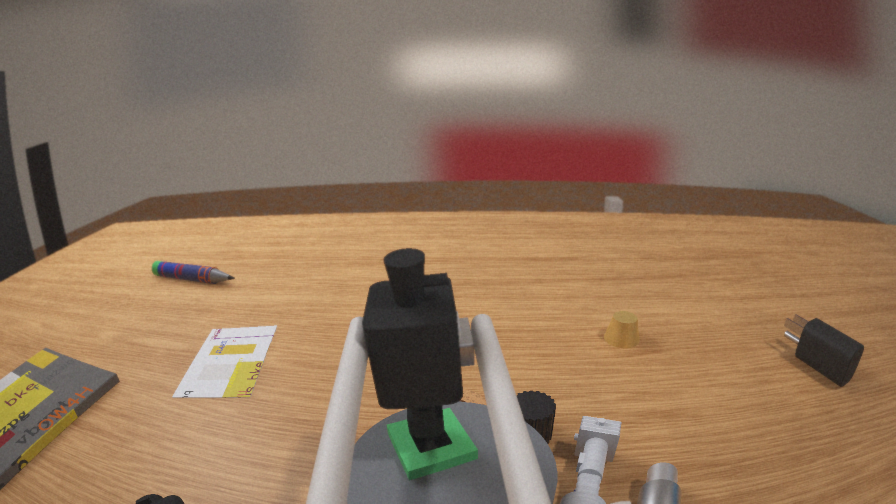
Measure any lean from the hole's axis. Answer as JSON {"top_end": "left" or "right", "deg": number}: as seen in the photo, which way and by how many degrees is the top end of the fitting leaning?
{"top_end": "left", "deg": 3}
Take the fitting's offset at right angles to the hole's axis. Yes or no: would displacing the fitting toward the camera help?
Yes
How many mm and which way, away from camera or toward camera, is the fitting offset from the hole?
1.4 mm away from the camera.
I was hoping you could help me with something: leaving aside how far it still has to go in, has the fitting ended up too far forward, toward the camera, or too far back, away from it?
back
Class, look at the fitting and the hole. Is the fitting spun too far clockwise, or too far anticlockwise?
clockwise
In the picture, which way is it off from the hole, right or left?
left
